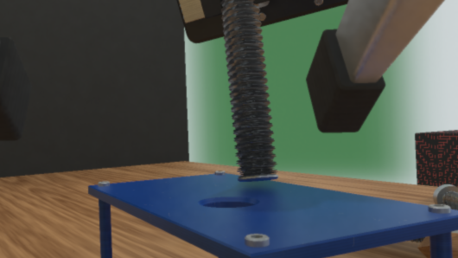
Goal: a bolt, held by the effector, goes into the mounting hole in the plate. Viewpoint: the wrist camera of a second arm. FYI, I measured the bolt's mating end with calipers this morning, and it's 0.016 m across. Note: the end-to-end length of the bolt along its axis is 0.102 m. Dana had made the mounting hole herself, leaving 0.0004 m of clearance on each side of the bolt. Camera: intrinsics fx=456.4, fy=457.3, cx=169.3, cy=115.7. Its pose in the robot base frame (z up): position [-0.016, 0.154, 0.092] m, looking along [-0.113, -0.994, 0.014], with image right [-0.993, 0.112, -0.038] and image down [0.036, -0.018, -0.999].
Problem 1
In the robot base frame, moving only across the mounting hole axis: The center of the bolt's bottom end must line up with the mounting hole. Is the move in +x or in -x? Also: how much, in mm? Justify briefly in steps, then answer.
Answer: Move right ≈ -10.4 mm, along [-0.96, 0.27, 0.00]
Move away from the camera ≈ -31.8 mm, along [-0.27, -0.96, 0.00]
x: -10.4 × -0.96 + -31.8 × -0.27 = 18.6 mm
Final answer: +x, 18.6 mm

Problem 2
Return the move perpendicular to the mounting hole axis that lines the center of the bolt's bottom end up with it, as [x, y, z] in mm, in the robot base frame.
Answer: [18.5, 27.9, 0.0]

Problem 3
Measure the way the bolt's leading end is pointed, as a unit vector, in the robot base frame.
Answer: [-0.01, 0.20, -0.98]

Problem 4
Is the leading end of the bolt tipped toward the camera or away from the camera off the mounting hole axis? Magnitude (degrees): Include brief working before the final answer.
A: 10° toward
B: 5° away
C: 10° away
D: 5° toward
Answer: If it were straight, the bolt would be seen about 83° from end-on
It's seen about 93° from end-on
Its upper end leans 93 - 83 = 10° away from the camera, so its leading end points toward the camera
Final answer: A

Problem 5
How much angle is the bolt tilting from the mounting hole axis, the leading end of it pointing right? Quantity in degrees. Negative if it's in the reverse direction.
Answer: 3

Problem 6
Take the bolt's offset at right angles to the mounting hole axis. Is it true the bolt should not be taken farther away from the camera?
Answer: Yes

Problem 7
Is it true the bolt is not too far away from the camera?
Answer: No

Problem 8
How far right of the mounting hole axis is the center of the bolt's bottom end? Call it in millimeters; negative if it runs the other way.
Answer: 10.4

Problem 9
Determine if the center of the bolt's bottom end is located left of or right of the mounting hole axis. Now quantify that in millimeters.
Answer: Right, 10.4 mm

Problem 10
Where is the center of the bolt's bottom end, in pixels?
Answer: [258, 180]

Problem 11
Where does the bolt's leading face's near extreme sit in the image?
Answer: [258, 178]

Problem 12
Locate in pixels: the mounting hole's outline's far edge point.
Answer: [229, 197]

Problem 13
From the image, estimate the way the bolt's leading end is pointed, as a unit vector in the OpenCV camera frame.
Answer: [0.07, 0.98, -0.21]

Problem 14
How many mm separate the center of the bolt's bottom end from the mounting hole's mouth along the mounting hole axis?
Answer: 2.5 mm

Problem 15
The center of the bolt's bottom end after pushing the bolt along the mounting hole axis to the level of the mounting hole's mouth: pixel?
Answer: [258, 186]

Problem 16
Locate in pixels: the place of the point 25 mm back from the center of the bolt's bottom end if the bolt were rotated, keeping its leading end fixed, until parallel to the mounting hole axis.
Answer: [255, 114]
